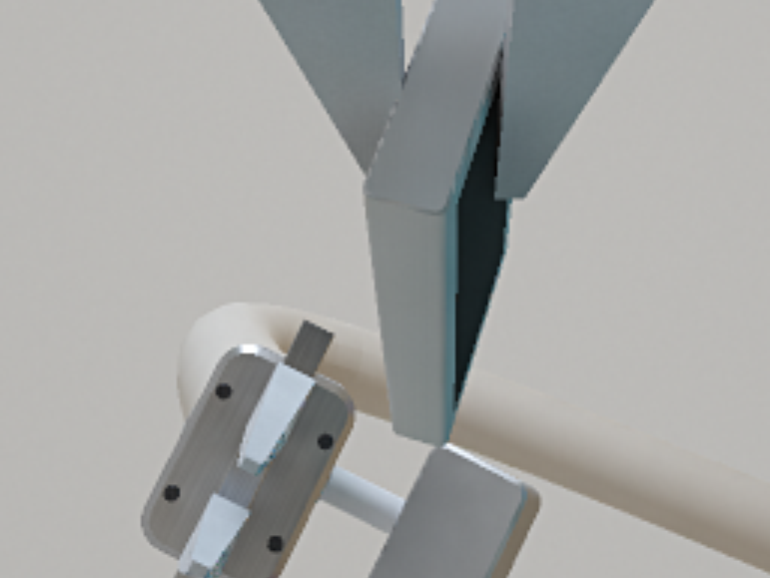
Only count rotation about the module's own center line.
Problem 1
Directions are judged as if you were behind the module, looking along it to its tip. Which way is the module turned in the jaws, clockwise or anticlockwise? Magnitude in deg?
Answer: Clockwise, 16.1°

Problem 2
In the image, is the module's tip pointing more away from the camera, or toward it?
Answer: Away

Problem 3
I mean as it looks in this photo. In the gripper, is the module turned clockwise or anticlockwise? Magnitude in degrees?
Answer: Clockwise, 16.1°
